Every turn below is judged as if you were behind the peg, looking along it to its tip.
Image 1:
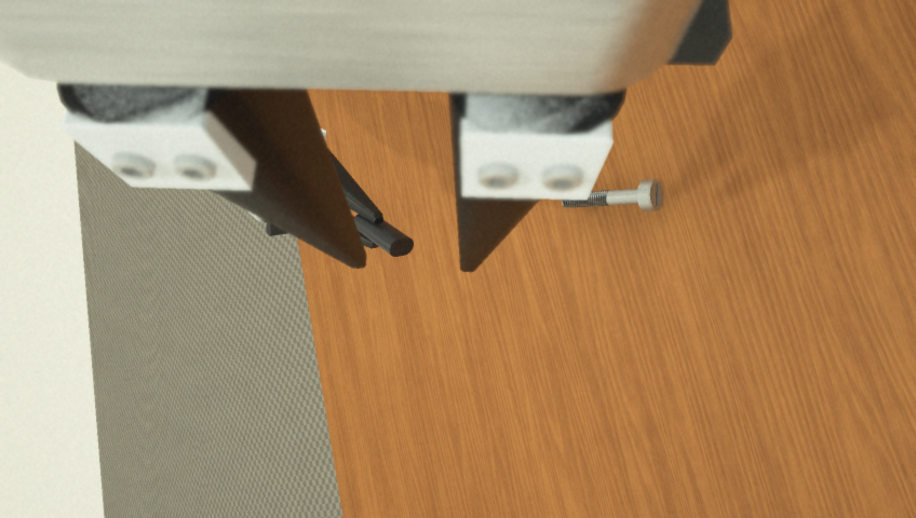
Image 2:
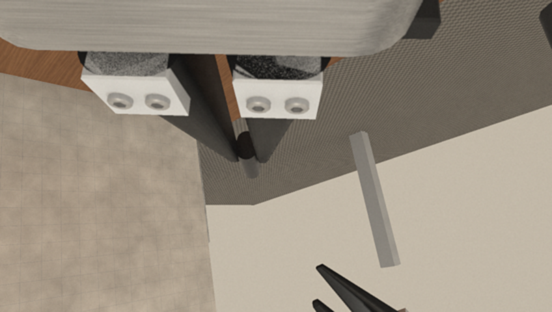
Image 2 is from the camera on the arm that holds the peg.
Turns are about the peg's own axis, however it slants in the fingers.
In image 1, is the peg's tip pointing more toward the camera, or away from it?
toward
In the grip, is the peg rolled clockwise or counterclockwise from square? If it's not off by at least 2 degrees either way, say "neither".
neither
